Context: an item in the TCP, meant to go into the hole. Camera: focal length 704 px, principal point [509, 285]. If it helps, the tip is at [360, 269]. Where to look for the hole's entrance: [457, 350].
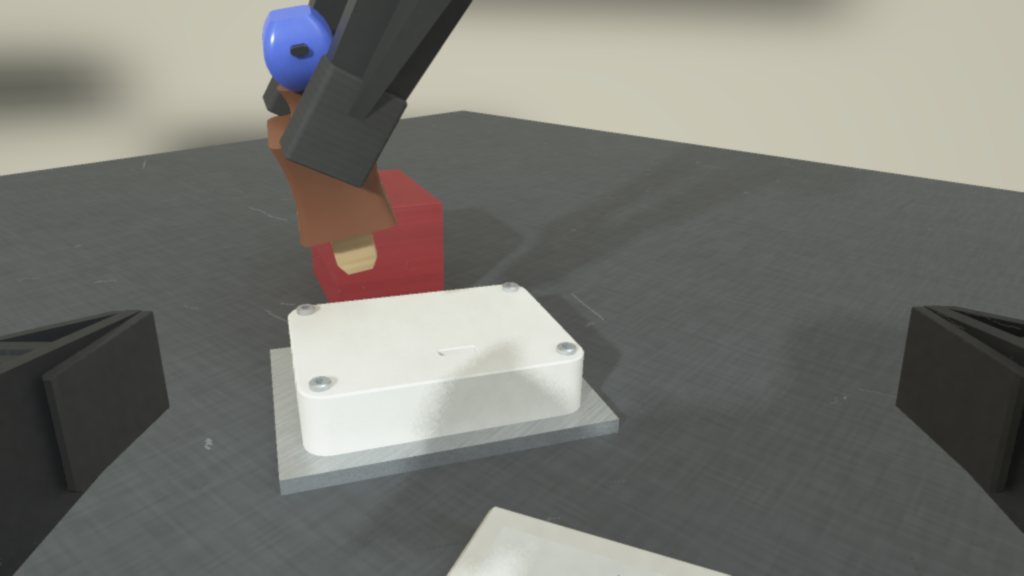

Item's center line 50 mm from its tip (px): [309, 82]
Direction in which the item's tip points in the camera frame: [0.08, 0.77, 0.63]
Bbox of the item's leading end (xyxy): [347, 264, 373, 274]
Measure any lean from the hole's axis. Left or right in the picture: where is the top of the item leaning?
Left
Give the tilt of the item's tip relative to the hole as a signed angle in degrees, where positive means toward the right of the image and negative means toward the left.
+8°
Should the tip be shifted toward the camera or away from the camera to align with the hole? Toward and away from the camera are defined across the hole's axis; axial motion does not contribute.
Away
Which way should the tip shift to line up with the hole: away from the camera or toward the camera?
Away
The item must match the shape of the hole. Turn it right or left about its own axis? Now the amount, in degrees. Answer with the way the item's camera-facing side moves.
Right, 3°
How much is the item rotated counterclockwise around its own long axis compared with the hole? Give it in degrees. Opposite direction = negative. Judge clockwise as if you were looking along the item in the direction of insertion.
-3
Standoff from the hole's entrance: 26.4 mm
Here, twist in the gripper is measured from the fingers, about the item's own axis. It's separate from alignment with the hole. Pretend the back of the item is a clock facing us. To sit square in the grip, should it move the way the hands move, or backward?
It should move backward, 6°.
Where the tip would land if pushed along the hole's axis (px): [365, 361]
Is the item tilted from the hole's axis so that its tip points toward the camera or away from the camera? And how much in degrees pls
Away, 16°
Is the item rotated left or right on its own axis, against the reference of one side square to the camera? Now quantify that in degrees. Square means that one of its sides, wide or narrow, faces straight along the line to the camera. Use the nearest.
Left, 1°
